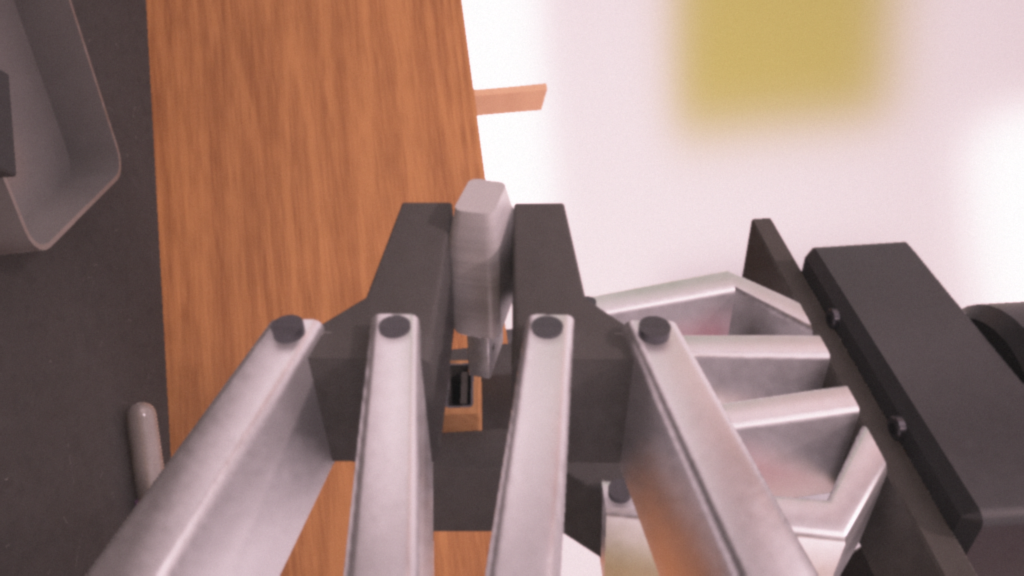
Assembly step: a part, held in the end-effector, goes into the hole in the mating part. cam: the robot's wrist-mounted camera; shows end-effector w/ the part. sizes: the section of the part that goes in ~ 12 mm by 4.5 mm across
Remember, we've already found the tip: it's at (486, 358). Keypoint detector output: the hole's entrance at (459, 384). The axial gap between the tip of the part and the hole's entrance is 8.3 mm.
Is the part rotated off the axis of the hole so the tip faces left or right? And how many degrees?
0°
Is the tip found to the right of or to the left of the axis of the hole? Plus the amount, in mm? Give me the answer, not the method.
Right, 6 mm
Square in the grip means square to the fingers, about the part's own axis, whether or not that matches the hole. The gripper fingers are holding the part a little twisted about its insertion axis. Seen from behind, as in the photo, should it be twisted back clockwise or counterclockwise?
Counterclockwise
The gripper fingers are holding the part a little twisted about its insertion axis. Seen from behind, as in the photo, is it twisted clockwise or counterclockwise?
Clockwise
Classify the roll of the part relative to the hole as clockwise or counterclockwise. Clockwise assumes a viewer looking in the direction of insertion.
Clockwise
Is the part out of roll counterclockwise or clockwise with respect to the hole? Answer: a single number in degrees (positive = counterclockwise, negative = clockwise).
-14
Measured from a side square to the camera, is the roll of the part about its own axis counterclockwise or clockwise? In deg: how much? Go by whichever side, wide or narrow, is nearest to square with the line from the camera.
Clockwise, 16°
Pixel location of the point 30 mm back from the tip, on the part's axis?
(482, 238)
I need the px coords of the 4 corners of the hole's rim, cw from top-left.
(449, 365), (471, 364), (470, 405), (447, 406)
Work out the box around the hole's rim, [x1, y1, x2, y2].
[447, 364, 471, 406]
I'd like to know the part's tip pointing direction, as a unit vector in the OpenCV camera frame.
[0.00, 0.79, 0.61]
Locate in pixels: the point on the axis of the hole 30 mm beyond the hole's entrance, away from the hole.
(452, 273)
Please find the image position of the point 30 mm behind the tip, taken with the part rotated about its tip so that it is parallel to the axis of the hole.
(482, 238)
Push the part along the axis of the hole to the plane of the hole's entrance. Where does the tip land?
(487, 386)
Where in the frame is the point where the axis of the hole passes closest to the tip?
(458, 356)
